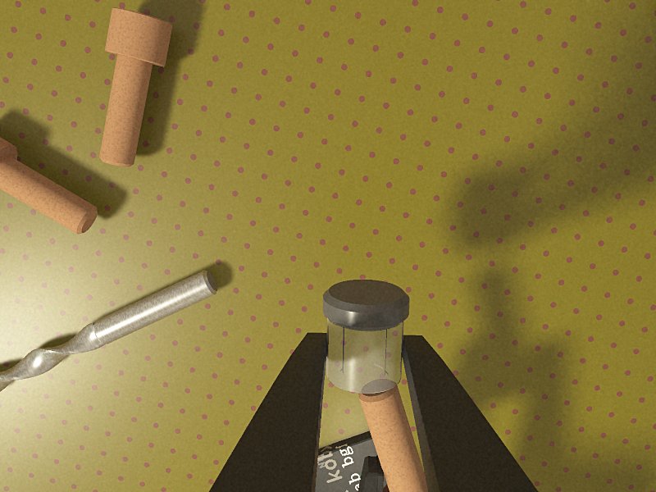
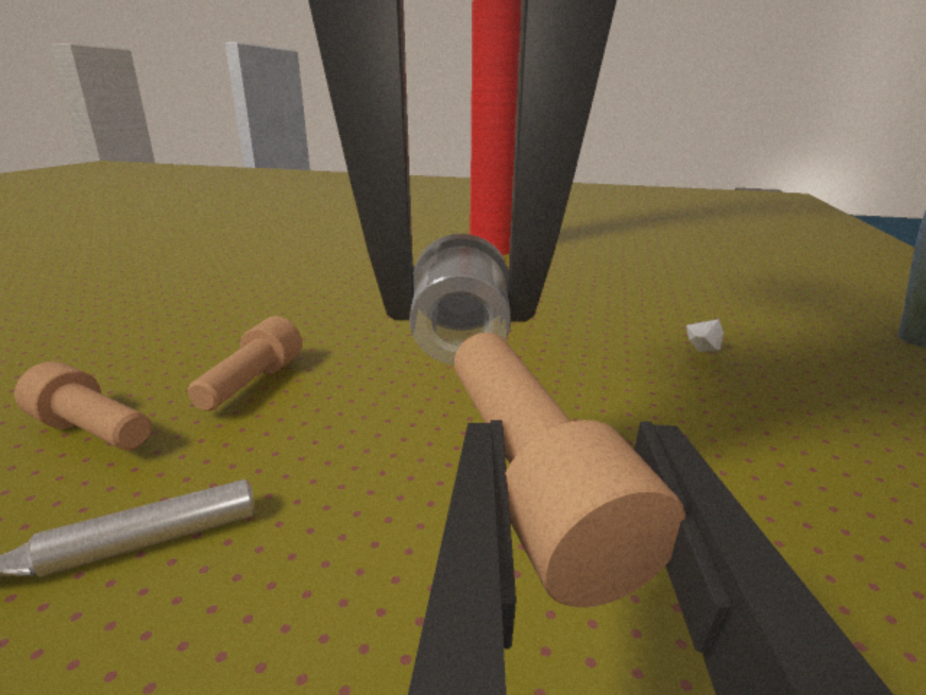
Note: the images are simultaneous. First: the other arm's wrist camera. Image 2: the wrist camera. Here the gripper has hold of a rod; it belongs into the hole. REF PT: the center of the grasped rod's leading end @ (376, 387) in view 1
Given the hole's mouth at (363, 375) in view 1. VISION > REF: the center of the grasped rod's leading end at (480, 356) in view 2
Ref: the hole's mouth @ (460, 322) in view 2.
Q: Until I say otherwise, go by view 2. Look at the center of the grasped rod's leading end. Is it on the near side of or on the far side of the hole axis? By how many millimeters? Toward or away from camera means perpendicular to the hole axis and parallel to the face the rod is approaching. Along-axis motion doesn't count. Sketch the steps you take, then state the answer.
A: View 2: tip at (480, 356), hole at (460, 322)
View 1: tip at (376, 387), hole at (363, 375)
Let g be the gap along the axis, d the offset away from view 2's camera, and s the offset to the right in view 2
s ≈ 4.8 mm
In view 2 it looks 8.1 mm out along the axis: 0.44 g + 0.9 d - 0.04 s = 8.1
In view 1 it looks 4.0 mm out along the axis: 0.89 g - 0.46 d - 0.01 s = 4.0
Solving: g = 7.4 mm, d = 5.6 mm
Answer: far side, 5.6 mm
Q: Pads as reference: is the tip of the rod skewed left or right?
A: left
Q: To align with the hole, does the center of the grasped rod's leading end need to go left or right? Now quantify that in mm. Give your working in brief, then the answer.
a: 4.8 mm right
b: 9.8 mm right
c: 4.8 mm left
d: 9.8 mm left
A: Tip at (480, 356), hole at (460, 322)
Gap along the axis ≈ 7.5 mm
Pushed straight in, it lands at (479, 341)
Its miss has a component of 19.0 px right
Scale that way ≈ 3.93 px/mm
Offset = 19.0 / 3.93 = 4.8 mm
Answer: c
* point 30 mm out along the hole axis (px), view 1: (361, 451)
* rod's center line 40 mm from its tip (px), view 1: (406, 481)
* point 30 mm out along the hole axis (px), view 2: (458, 388)
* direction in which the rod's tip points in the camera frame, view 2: [-0.30, -0.46, 0.84]
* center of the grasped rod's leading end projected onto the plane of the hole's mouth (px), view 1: (377, 368)
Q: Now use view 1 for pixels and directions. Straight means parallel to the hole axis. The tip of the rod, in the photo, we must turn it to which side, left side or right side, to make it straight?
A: right
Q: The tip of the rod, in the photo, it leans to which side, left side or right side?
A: left
